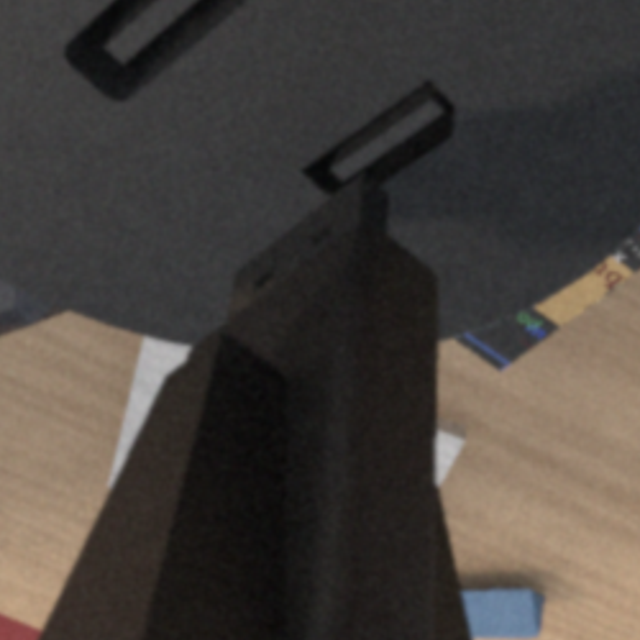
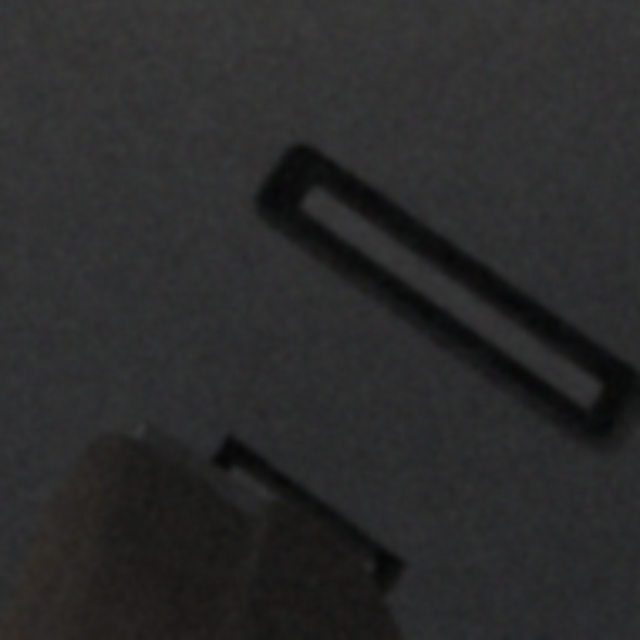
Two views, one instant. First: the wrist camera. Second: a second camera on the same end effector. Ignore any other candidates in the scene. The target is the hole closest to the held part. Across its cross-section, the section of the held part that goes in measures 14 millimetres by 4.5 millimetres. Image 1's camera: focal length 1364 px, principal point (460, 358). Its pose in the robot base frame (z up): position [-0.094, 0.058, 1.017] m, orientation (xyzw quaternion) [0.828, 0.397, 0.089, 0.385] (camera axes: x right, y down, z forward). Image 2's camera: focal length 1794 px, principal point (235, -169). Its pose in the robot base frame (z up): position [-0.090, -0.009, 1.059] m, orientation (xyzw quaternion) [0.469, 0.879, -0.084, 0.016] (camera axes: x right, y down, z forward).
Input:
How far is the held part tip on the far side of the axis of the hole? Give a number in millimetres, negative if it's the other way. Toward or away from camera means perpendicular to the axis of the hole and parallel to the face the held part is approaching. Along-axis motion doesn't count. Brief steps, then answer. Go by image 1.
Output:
Image 1: tip at (319, 238), hole at (383, 147)
Image 2: tip at (218, 508), hole at (297, 528)
Let g be the gap along the axis, d the offset away from image 1's camera, and s the offset to the right in image 1
s ≈ -2.4 mm
In image 1 it looks 8.0 mm out along the axis: 0.63 g + 0.78 d + 0.01 s = 8.0
In image 2 it looks -5.0 mm across the axis (right is positive): -0.98 d + 0.22 s = -5.0
Solving: g = 7.1 mm, d = 4.6 mm
So: 4.6

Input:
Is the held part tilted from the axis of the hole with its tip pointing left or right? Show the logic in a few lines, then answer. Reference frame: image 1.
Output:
Tip at (319, 238)
20 mm back along its center line: (296, 434)
If it were straight, that would be at (249, 436)
The difference has a component of 43.8 px right
At about 15.41 px/mm, that's 43.8 / 15.41 = 2.8 mm
Its rear end leans asin(2.8 / 20) = 8° that way, so its tip points left
So: left

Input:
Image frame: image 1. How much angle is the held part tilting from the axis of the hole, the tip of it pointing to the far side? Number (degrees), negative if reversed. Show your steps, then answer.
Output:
Tip at (319, 238)
20 mm back along its center line: (296, 434)
If it were straight, that would be at (249, 436)
The difference has a component of 14.1 px to the near side
At about 9.51 px/mm, that's 14.1 / 9.51 = 1.5 mm
Its rear end leans asin(1.5 / 20) = 4° that way, so its tip points to the far side
So: 4
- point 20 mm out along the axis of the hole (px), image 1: (325, 328)
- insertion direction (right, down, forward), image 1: [0.16, -0.71, 0.69]
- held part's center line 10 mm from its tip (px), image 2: (209, 577)
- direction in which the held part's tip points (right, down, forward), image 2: [0.04, -0.02, 1.00]
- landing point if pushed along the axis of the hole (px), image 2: (231, 483)
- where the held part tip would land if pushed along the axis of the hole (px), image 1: (339, 180)

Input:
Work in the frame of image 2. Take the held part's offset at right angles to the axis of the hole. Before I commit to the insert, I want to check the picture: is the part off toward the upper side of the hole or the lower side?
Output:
It's off toward the upper side in the picture.

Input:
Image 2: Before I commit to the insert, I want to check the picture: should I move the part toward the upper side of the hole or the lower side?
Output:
Move it toward the lower side in the picture.

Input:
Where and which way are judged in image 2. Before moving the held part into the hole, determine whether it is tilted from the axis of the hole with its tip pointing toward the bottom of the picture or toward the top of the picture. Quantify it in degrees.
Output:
up, 8°
